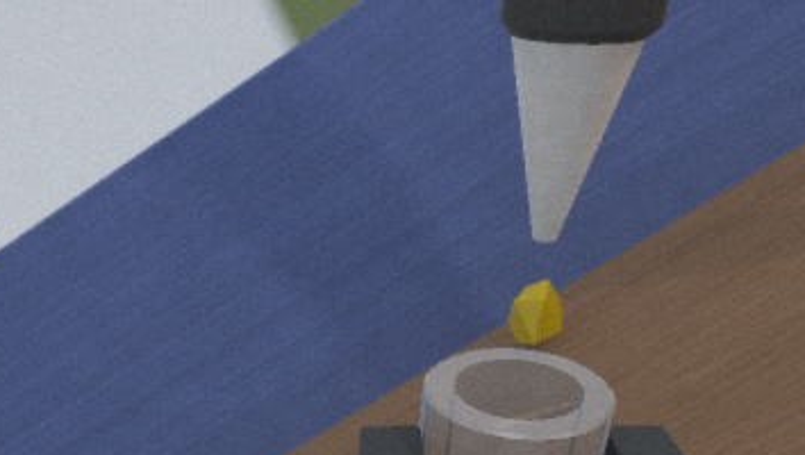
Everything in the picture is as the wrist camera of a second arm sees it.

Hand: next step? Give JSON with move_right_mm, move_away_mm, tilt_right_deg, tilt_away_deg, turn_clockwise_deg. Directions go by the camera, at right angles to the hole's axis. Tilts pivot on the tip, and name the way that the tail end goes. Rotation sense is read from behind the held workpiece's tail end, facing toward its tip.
{"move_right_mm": -0.2, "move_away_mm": -0.1, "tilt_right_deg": 0, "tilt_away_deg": 0, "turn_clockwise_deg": 0}
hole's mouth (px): (518, 387)
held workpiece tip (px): (544, 238)
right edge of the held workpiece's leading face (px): (556, 239)
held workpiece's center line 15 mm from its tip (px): (571, 72)
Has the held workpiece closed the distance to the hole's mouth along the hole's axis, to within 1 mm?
no
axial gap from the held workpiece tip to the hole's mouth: 16.9 mm
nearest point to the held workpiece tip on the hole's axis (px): (542, 238)
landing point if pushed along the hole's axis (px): (520, 387)
